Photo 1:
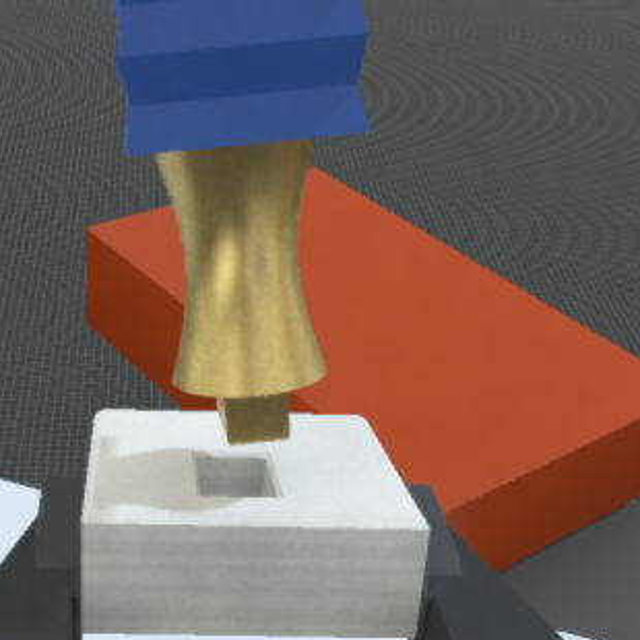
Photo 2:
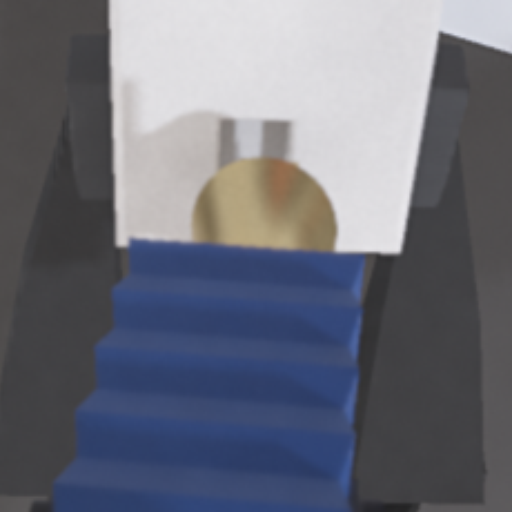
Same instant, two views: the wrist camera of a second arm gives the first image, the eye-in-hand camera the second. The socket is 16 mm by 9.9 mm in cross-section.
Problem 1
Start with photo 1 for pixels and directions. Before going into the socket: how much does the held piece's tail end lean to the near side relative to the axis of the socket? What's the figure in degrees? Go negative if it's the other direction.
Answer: -1

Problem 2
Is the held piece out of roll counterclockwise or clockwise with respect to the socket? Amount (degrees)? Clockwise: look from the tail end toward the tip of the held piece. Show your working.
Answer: Across its tip, its midline runs from (224, 431) to (281, 425)
Matched to the socket, that would run from (224, 430) to (281, 425)
So it's rolled about 2° counterclockwise
=> Counterclockwise, 2°
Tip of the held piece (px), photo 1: (252, 428)
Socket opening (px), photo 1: (235, 473)
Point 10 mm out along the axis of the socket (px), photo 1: (239, 401)
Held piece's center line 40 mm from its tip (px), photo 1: (230, 103)
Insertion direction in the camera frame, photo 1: [-0.03, 0.91, 0.41]
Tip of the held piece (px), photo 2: (268, 202)
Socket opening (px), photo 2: (253, 171)
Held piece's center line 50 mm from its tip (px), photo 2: (228, 446)
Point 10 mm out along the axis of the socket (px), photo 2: (255, 212)
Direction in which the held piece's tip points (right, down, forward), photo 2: [0.12, -0.69, 0.72]
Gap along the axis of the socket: 6.6 mm
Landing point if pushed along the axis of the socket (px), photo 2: (267, 175)
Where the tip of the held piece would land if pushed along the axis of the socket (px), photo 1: (249, 475)

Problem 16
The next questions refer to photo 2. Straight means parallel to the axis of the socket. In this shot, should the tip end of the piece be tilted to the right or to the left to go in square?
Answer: It should be tilted to the left.

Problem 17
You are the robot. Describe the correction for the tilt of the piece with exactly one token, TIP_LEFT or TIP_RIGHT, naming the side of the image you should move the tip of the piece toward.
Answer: TIP_LEFT
